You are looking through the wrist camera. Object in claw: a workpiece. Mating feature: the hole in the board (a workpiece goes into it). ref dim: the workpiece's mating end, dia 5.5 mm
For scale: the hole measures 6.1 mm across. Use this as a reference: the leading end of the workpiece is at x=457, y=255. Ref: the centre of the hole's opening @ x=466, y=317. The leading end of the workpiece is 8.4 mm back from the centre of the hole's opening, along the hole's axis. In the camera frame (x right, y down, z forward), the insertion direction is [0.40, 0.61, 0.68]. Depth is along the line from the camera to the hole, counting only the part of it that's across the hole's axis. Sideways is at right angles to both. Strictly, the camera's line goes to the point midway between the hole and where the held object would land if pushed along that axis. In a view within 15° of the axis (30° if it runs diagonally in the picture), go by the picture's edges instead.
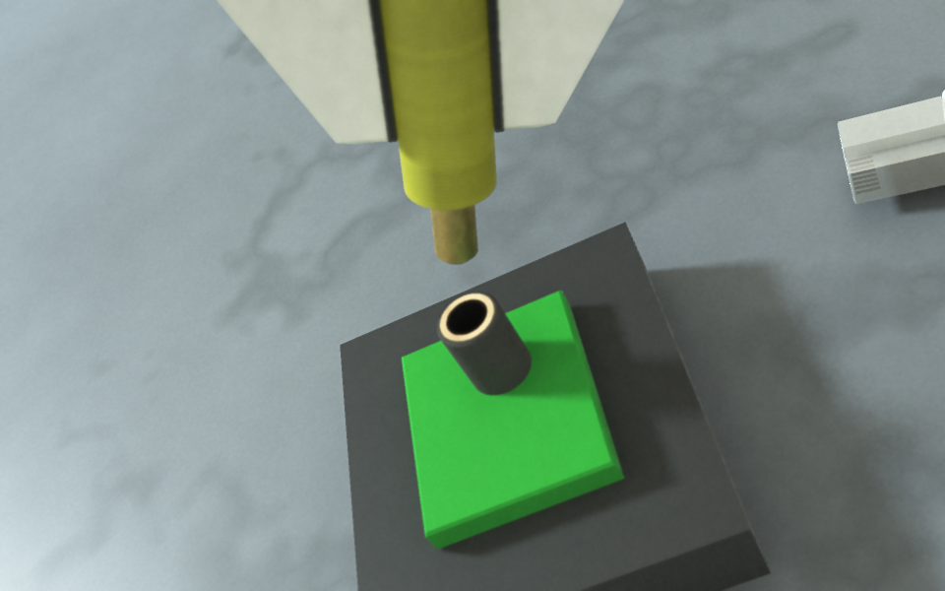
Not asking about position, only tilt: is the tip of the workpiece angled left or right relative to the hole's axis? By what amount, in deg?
Left, 22°
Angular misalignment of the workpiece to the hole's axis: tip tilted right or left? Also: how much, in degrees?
Left, 22°
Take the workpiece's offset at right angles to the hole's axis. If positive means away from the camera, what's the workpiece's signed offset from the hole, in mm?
+1.8 mm
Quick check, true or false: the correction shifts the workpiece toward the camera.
True
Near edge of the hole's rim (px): x=475, y=330
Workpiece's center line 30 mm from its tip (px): x=436, y=37
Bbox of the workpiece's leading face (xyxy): [442, 246, 472, 264]
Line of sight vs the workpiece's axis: 53°
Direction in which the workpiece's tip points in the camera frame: [0.06, 0.77, 0.64]
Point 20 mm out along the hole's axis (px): x=398, y=216
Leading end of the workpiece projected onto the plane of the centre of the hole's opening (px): x=483, y=295
